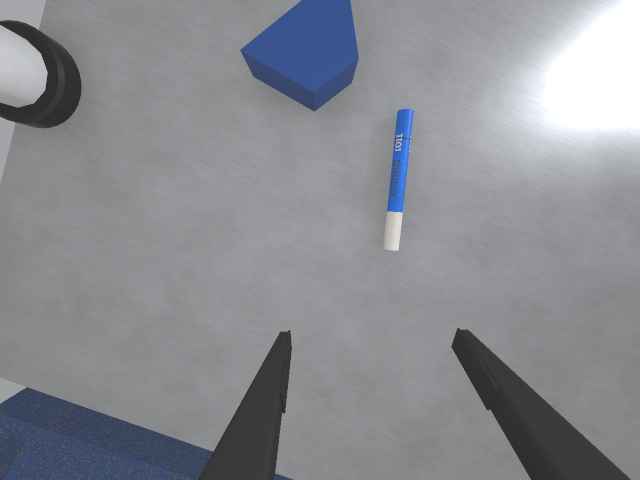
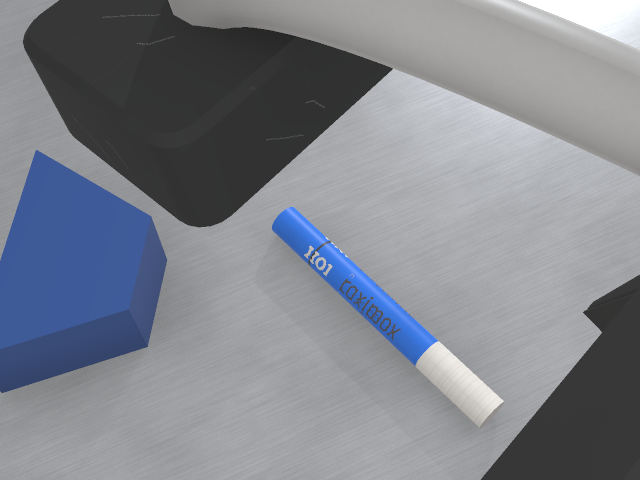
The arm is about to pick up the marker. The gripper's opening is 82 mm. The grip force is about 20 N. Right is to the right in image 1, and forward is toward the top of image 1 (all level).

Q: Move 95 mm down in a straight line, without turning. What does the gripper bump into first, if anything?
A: Nothing
